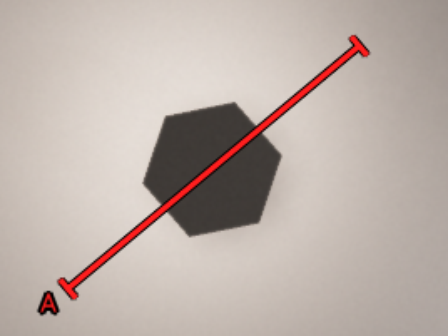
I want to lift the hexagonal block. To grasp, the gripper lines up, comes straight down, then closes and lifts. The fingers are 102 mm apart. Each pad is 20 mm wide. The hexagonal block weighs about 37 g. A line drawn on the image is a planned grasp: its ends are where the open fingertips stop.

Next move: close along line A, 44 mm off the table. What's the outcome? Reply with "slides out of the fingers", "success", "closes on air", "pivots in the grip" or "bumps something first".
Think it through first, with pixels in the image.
Open fingertips: (67, 288) and (359, 46)
Way in: clear.
Between the pads: nothing. They close 2 mm short of it.
Answer: closes on air
